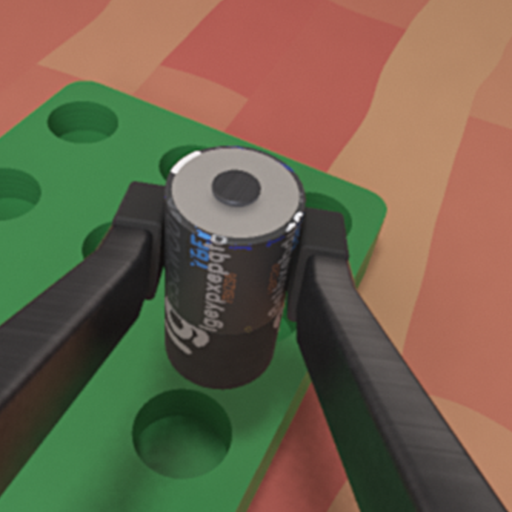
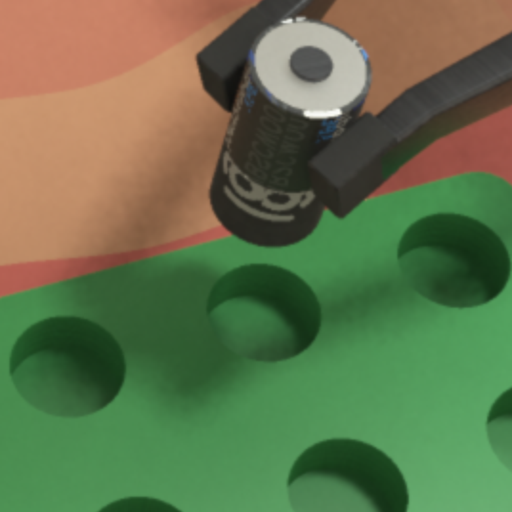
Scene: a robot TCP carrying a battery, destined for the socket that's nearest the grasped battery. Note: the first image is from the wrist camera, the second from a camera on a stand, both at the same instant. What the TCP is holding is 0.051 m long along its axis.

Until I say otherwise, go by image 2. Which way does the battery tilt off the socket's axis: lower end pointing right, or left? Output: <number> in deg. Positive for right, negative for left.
-3

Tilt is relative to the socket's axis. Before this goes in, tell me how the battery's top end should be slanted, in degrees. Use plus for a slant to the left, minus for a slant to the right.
+3°

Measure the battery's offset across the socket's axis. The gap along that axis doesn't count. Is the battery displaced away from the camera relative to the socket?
Yes

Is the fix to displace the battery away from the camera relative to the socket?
No

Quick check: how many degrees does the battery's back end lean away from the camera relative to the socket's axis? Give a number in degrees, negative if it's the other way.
1

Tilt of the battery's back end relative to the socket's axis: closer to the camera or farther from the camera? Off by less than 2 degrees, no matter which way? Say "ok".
ok

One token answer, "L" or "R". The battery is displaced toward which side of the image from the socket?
L

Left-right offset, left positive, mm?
5.9 mm

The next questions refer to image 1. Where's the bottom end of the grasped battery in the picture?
(220, 342)

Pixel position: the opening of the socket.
(182, 431)

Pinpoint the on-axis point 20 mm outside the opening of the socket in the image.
(186, 393)

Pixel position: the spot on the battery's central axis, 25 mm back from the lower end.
(227, 275)

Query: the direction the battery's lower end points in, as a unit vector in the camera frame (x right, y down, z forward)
[-0.10, 0.65, 0.75]

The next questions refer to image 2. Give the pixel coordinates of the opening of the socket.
(264, 311)

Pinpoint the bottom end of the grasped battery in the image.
(265, 200)

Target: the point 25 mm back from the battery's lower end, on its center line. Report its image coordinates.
(287, 136)

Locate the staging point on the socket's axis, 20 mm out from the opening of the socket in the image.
(275, 267)

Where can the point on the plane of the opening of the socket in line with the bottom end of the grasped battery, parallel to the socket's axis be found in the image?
(242, 296)

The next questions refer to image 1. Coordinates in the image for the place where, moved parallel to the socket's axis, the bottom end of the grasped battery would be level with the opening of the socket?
(206, 430)

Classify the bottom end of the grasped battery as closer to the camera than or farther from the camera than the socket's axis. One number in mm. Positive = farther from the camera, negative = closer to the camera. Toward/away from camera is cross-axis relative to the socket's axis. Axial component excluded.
1.1

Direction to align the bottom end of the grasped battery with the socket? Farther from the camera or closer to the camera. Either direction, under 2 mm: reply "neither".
neither
